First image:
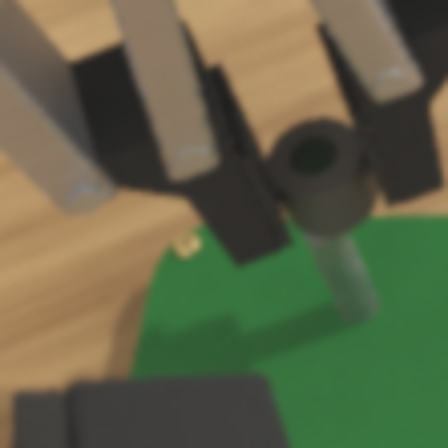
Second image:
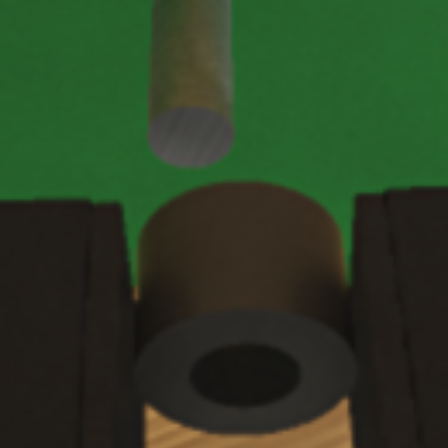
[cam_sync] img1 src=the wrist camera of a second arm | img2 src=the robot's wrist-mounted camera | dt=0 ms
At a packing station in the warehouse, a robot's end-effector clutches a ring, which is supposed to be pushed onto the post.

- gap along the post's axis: 8.2 mm
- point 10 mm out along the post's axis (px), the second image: (190, 246)
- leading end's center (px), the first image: (332, 199)
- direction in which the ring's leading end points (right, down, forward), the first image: [0.29, 0.59, 0.75]
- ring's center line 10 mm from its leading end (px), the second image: (245, 369)
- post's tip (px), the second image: (190, 137)
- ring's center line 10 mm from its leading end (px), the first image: (314, 158)
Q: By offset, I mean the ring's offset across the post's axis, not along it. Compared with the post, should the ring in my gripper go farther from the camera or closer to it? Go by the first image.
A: It should go farther from the camera.
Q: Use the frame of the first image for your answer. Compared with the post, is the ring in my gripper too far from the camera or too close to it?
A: It's too close to the camera.
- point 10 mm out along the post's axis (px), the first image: (304, 187)
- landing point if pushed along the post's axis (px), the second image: (236, 160)
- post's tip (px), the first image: (322, 225)
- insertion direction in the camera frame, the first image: [0.29, 0.59, 0.76]
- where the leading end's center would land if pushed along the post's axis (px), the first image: (346, 230)
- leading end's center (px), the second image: (240, 248)
